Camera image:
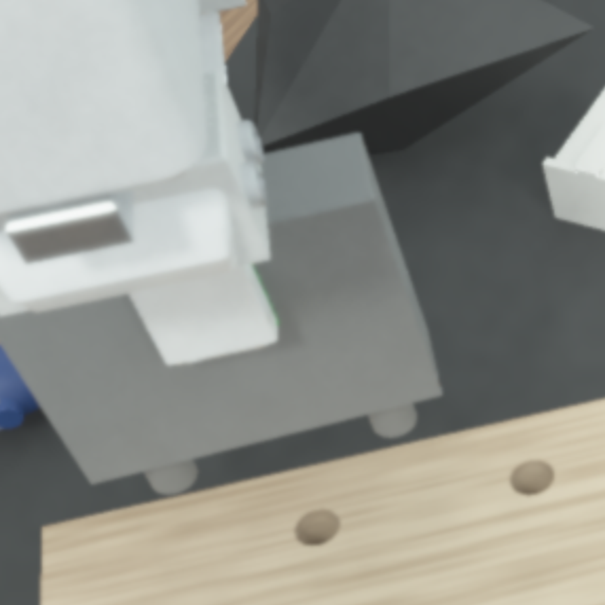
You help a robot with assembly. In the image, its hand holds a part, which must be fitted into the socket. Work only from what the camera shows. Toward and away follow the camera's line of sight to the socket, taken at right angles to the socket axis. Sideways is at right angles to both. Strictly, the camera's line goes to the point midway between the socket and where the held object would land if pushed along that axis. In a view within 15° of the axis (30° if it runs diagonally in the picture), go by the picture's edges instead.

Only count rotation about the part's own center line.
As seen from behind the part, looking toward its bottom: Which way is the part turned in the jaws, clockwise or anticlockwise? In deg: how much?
Anticlockwise, 2°
